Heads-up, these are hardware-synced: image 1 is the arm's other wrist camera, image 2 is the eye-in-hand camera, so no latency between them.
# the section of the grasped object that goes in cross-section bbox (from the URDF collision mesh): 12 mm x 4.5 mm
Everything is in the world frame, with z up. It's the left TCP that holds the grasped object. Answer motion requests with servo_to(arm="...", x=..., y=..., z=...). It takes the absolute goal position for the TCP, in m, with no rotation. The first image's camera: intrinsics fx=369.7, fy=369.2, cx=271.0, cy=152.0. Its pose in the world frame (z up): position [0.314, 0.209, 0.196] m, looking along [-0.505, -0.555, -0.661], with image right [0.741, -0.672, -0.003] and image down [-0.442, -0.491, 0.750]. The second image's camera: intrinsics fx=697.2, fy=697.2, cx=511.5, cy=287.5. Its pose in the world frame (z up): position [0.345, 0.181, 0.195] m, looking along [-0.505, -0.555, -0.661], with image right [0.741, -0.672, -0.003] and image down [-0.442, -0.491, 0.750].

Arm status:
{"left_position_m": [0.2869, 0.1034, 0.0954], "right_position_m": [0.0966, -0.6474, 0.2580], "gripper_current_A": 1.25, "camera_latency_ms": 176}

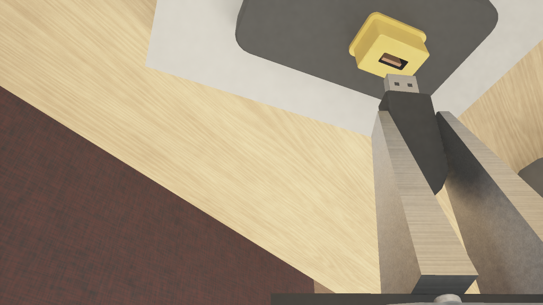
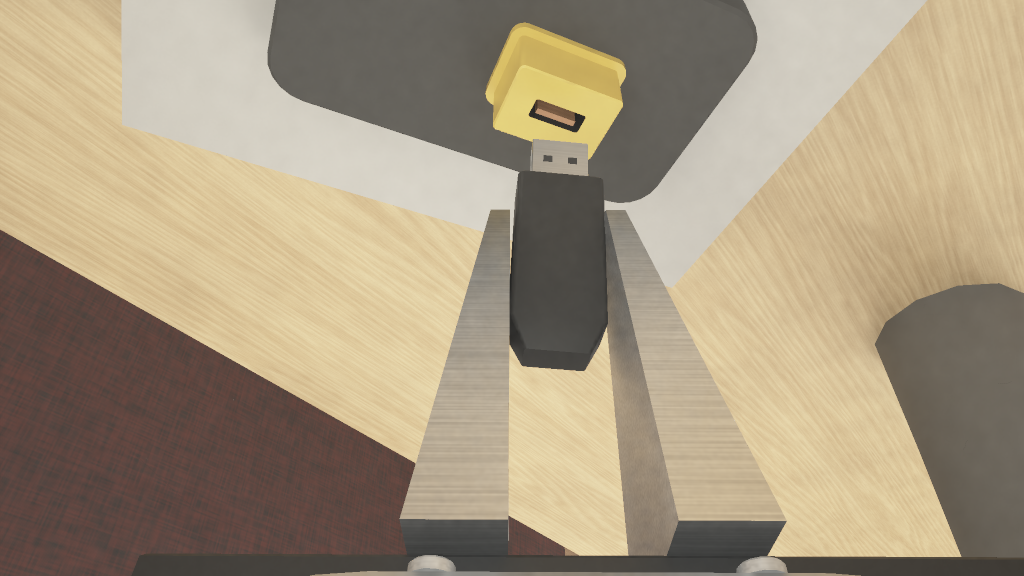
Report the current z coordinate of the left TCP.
0.0954

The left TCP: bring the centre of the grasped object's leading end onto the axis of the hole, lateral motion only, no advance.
servo_to(arm="left", x=0.2869, y=0.1033, z=0.0954)
